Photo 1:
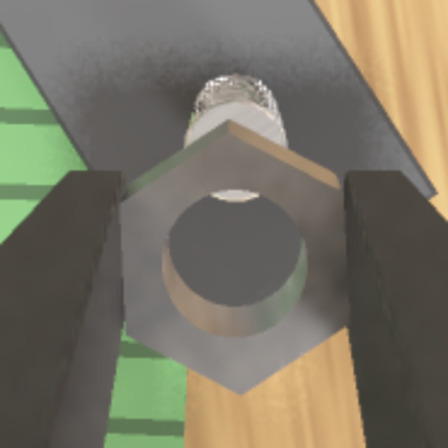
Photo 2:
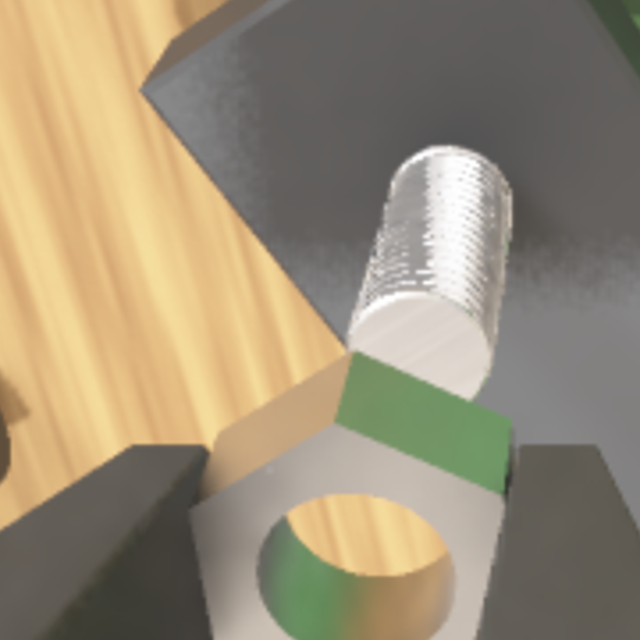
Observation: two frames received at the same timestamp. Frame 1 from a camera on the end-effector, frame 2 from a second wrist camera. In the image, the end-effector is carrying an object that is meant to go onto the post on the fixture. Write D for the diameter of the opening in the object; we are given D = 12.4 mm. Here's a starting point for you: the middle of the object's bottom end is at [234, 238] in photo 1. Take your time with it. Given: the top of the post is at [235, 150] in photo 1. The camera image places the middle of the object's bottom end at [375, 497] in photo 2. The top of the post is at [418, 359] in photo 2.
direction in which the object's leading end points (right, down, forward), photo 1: [0.00, 0.04, 1.00]
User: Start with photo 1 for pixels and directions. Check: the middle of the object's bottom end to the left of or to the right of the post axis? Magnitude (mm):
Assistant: 0.1 mm left
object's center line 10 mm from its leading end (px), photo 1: [234, 263]
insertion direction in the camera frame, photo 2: [0.00, -0.52, 0.85]
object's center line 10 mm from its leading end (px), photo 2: [357, 578]
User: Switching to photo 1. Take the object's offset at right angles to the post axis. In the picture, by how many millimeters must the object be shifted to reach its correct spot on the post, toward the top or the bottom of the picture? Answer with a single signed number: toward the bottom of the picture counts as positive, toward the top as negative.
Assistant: -4.0 mm
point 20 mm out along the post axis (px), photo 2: [391, 484]
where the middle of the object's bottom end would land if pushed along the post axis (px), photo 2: [416, 313]
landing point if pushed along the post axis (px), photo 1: [234, 186]
